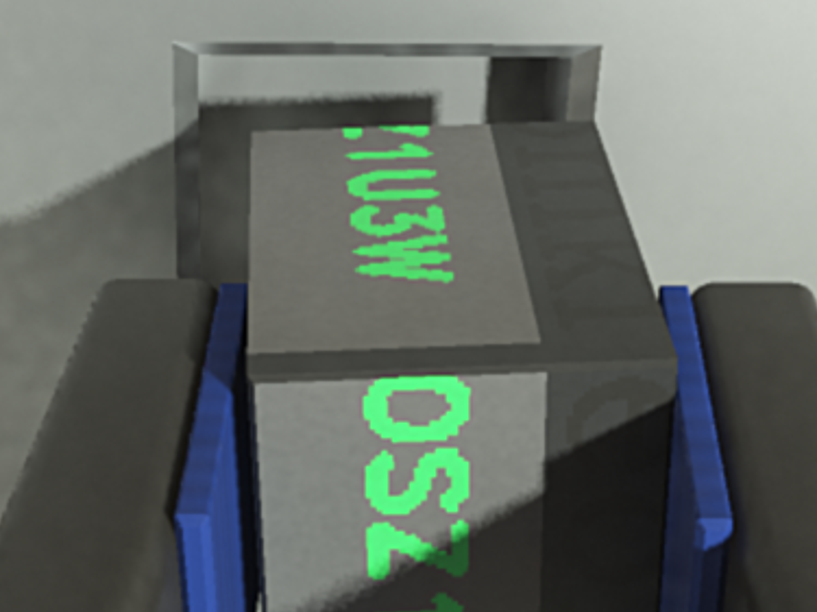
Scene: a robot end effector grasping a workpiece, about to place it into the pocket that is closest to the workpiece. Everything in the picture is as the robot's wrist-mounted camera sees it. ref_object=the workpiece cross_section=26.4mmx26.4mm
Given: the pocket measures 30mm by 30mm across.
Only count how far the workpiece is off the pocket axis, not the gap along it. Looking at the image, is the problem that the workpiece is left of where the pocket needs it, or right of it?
It's right of it.
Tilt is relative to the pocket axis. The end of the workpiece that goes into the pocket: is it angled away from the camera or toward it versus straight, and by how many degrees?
Away from the camera, 3°
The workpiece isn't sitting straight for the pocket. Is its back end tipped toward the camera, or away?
Toward
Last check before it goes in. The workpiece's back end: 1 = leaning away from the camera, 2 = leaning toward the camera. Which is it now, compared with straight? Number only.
2
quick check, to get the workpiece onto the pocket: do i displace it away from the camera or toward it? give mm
toward the camera, 1 mm
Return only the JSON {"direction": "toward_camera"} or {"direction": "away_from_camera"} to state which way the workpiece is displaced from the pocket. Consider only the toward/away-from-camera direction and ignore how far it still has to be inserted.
{"direction": "away_from_camera"}
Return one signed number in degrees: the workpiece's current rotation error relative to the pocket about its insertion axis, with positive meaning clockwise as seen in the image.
-3
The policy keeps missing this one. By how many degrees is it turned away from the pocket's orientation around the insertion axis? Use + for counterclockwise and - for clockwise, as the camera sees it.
3°
